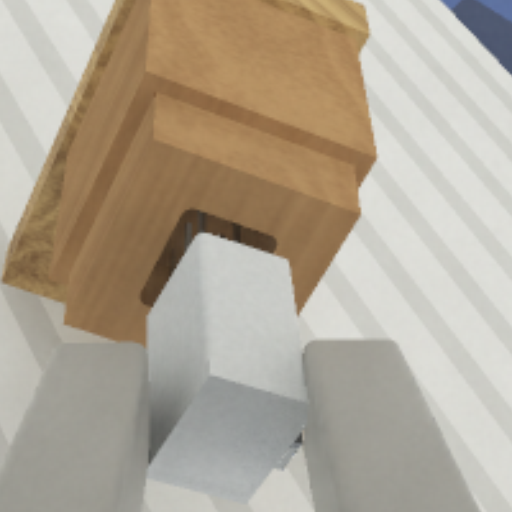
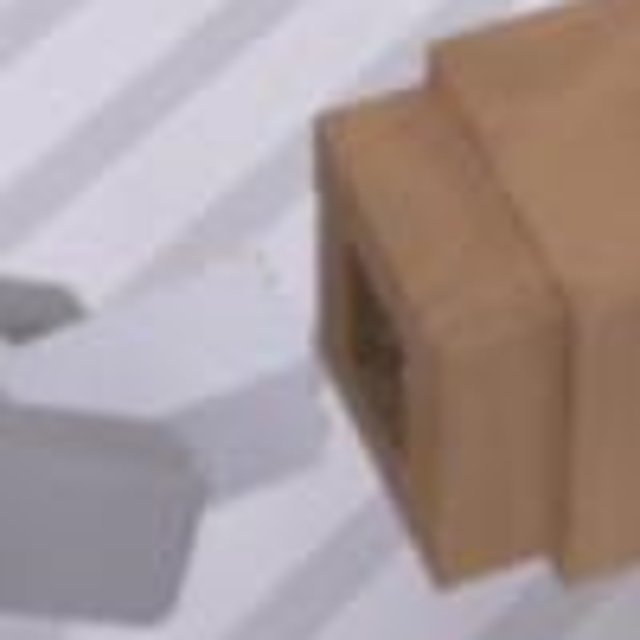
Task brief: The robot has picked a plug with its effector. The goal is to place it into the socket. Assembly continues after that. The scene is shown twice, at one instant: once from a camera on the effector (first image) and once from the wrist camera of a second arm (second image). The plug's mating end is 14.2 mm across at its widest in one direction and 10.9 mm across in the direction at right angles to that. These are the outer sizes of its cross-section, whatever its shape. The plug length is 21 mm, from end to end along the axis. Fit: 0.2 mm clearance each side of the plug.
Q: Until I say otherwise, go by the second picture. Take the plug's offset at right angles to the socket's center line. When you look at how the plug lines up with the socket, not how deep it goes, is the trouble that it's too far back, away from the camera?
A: No
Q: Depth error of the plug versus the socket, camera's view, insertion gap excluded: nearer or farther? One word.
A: nearer
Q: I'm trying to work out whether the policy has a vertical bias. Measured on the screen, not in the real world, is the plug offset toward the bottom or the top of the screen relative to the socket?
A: Top
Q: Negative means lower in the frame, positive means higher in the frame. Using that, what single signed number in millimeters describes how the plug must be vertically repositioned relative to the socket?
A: -1.8 mm
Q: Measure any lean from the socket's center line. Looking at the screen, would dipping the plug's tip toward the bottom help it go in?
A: Yes
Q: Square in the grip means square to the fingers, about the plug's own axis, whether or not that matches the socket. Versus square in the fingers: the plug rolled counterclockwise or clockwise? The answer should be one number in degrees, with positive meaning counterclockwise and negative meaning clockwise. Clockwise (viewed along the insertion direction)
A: -26
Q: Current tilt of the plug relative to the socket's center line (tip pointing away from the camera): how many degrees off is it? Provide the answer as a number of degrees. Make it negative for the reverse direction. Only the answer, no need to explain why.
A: 0
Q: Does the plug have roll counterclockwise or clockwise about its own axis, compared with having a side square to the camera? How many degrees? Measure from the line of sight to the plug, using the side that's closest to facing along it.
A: Counterclockwise, 34°
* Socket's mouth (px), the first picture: [207, 271]
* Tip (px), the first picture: [216, 290]
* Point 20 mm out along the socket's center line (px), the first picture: [207, 394]
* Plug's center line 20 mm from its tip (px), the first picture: [228, 432]
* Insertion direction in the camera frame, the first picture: [0.02, -0.61, 0.79]
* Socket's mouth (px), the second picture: [375, 355]
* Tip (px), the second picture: [290, 356]
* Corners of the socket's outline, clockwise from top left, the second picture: [347, 235], [405, 348], [404, 474], [347, 362]
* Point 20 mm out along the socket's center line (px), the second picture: [118, 436]
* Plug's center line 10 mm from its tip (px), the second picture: [165, 408]
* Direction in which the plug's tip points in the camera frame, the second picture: [0.89, -0.34, 0.28]
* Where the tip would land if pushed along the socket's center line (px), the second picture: [375, 330]
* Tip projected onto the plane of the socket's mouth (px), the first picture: [216, 252]
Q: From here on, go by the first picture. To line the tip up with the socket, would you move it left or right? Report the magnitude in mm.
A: Left, 1.0 mm
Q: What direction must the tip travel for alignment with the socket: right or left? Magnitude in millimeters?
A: Left, 1.0 mm
